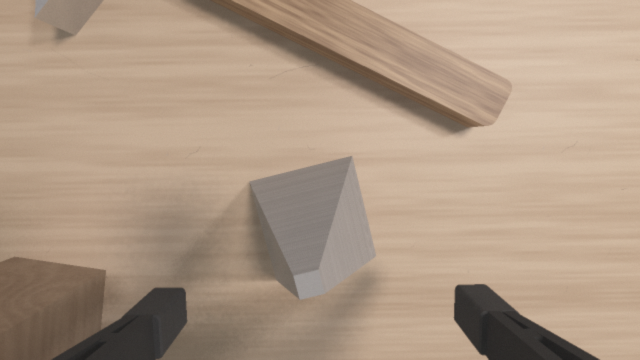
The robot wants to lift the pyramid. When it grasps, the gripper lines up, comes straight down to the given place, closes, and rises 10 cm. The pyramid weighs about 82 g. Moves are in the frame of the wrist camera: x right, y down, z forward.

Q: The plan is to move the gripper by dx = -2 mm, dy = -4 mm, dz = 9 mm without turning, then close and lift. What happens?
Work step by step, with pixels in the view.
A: Open fingertips: [191, 285] and [438, 282]
Their height above the table: 62 mm
Way in: clear.
The fingers overlap it by 20 mm from their tips.
Width at the pads: 19 mm
Once gripped, the pads press on it about 20° from head-on.
Weight: about 82 g
Center of mass: [312, 231], 6 mm horizontally from the middle of where it's gripped
The pads can hold that.
Answer: It's held firmly, and lifts cleanly.

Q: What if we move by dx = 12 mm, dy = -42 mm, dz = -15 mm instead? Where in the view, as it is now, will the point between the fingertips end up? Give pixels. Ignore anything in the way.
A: [363, 168]

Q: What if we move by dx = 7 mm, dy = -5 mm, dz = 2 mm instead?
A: [343, 286]

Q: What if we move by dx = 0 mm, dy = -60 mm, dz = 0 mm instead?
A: [320, 114]
